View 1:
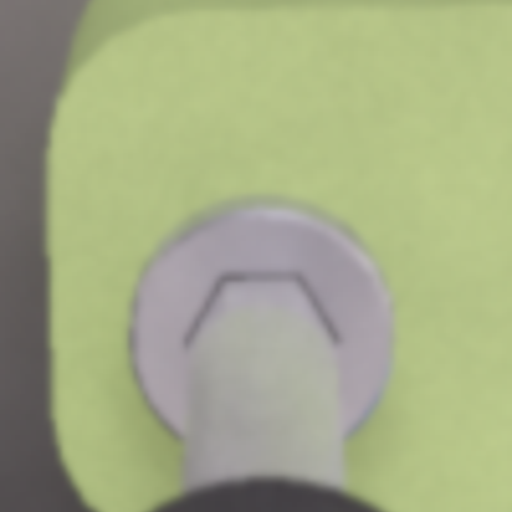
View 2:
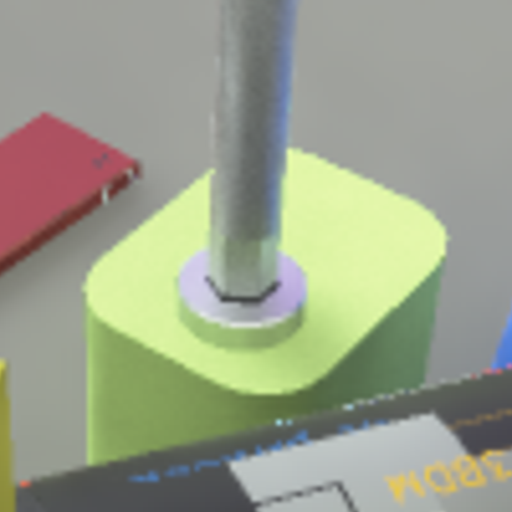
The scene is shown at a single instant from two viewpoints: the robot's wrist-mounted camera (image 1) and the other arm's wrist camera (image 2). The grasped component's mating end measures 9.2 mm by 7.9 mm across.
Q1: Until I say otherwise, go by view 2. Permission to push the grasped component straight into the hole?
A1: Yes. It's lined up and straight, so guide it straight in.
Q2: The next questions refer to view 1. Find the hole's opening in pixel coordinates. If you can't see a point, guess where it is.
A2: [261, 341]
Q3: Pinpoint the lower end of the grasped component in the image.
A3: [261, 339]
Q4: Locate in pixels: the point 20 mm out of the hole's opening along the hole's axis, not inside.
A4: [261, 424]
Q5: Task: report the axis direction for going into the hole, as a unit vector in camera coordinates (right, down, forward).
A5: [0.02, -0.32, 0.95]
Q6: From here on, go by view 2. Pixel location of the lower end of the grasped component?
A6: [241, 279]
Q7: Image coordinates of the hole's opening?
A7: [242, 281]
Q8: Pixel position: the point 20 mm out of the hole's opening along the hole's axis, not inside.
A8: [250, 156]
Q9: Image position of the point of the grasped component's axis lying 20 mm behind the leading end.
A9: [249, 154]
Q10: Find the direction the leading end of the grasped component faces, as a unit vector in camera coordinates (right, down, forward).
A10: [-0.05, 0.72, 0.70]
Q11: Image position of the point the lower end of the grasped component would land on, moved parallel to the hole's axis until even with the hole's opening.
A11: [241, 280]
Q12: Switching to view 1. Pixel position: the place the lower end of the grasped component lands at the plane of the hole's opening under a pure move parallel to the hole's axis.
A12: [261, 338]
